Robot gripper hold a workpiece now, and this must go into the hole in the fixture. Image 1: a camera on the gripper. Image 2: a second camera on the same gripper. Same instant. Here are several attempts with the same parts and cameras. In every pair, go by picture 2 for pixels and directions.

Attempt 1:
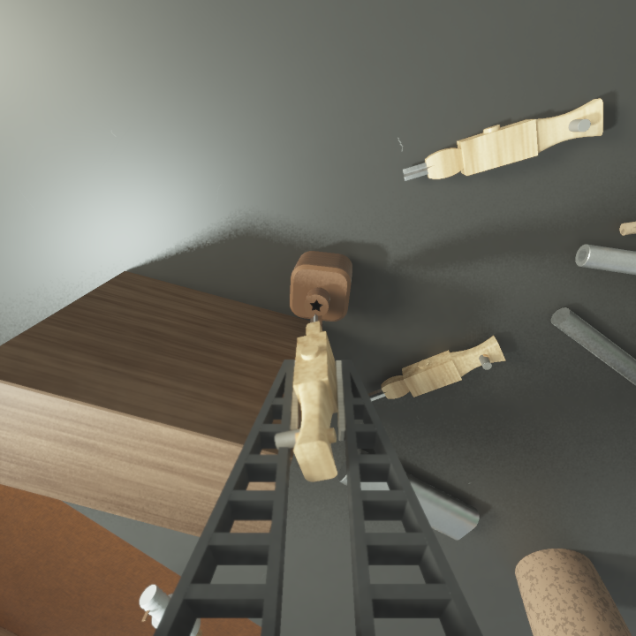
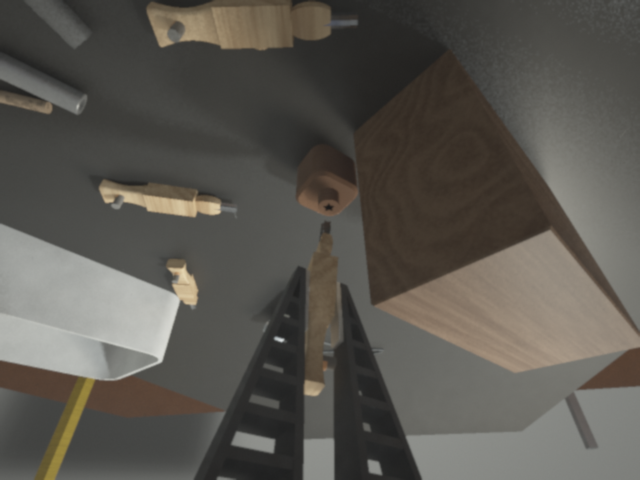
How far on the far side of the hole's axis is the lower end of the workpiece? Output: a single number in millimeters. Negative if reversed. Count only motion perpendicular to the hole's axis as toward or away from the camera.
-1.0

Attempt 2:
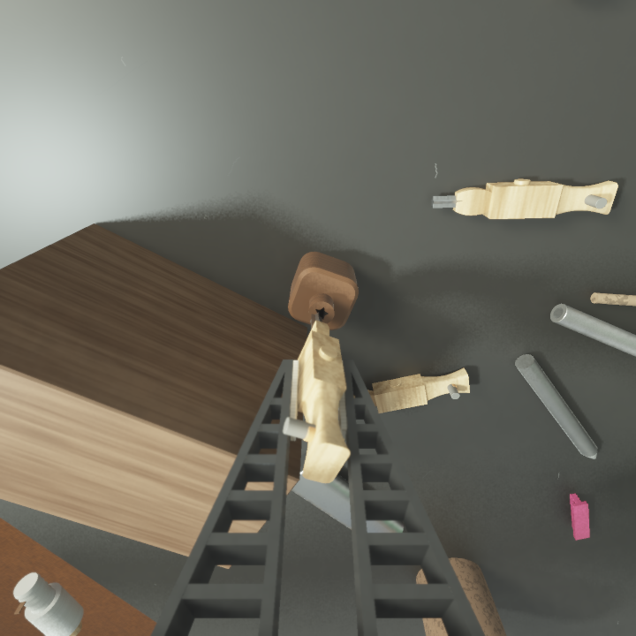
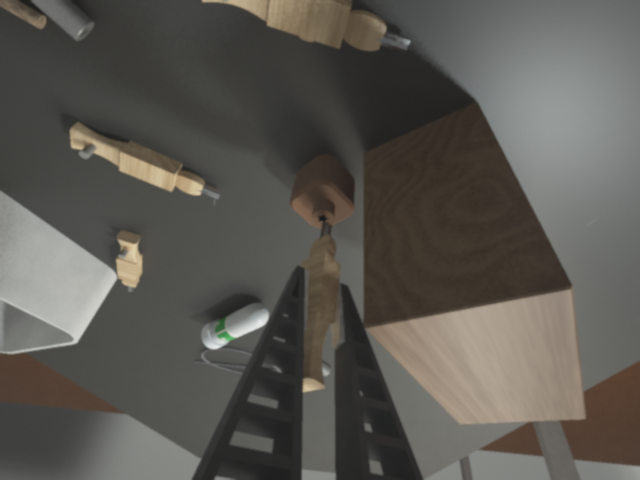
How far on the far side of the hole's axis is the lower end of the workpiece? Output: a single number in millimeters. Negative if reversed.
0.7

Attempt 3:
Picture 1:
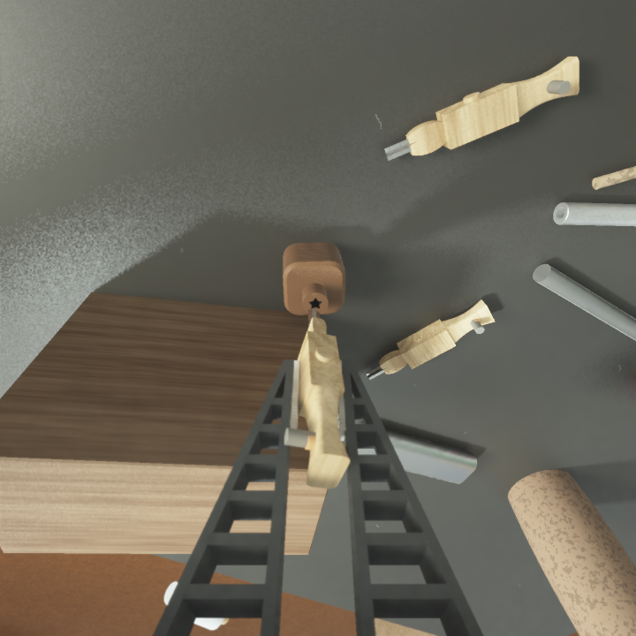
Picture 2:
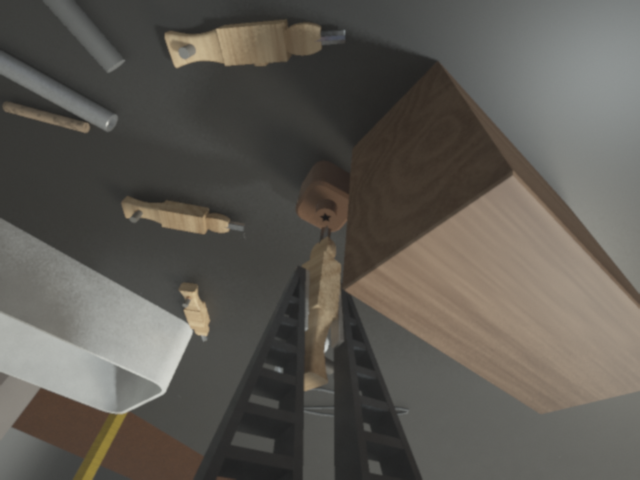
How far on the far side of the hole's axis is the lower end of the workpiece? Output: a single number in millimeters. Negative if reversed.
1.0

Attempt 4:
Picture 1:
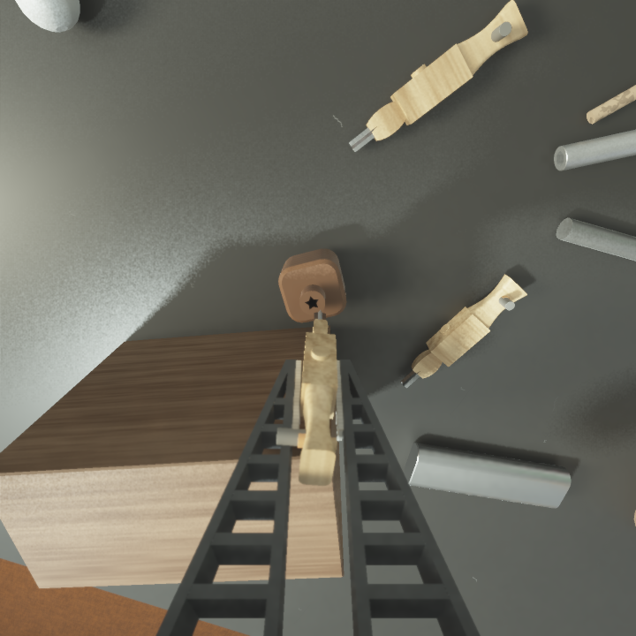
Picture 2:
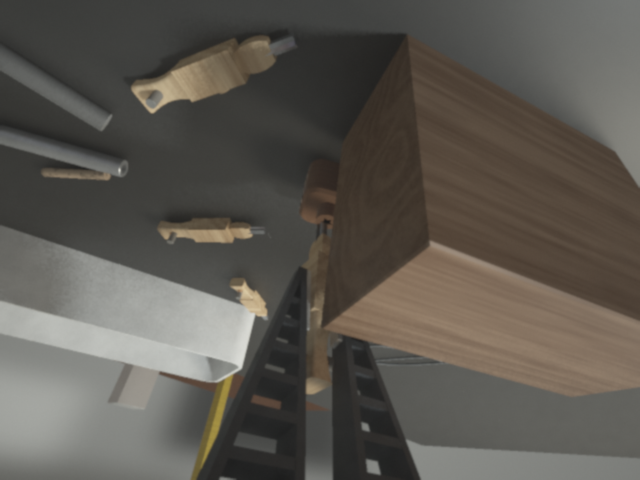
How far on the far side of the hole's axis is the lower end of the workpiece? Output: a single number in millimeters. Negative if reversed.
-4.0
